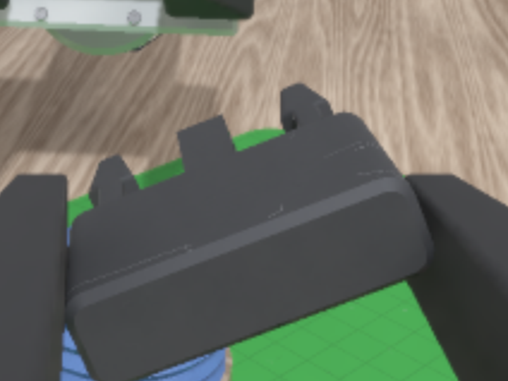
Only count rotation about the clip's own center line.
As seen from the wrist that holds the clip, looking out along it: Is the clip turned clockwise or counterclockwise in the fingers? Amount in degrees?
22.7 deg counterclockwise
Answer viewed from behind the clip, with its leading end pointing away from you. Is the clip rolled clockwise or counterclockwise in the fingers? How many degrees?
22.7 deg counterclockwise
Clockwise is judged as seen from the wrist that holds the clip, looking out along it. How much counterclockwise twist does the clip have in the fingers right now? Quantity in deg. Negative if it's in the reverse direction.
22.7
